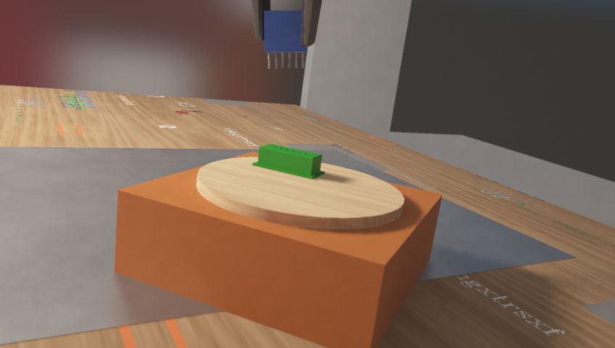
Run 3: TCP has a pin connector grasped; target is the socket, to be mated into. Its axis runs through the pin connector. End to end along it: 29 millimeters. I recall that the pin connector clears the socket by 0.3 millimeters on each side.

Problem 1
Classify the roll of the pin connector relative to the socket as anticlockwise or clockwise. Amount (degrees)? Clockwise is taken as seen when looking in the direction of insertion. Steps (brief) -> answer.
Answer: Across its tip, its midline runs from (268, 68) to (304, 68)
Matched to the socket, that would run from (270, 68) to (302, 68)
So it's rolled about 22° anticlockwise
So: anticlockwise, 22°
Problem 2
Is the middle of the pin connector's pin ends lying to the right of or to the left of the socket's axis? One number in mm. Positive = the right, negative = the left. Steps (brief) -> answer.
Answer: Tip at (286, 68), socket at (290, 150)
Gap along the axis ≈ 40.3 mm
Pushed straight in, it lands at (277, 143)
Its miss has a component of 14.1 px to the left
Scale that way ≈ 1.9 px/mm
Offset = 14.1 / 1.9 = 7.4 mm
So: -7.4
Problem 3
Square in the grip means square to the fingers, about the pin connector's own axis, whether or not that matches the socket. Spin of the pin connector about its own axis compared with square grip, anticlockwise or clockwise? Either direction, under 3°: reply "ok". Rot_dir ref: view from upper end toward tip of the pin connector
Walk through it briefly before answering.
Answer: Across its tip, its midline runs from (268, 68) to (304, 68)
Square in the fingers, that would run from (270, 68) to (302, 68)
So it's rolled about 22° anticlockwise
So: anticlockwise
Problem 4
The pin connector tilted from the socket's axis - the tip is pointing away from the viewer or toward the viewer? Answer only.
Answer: toward
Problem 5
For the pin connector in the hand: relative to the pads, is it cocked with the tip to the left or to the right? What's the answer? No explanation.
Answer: right
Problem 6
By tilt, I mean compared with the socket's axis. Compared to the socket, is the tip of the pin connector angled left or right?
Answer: Right.
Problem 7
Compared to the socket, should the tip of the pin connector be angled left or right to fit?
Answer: Left.
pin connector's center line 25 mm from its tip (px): (285, 18)
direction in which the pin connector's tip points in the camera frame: [0.01, 0.98, 0.17]
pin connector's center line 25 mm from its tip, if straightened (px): (292, 18)
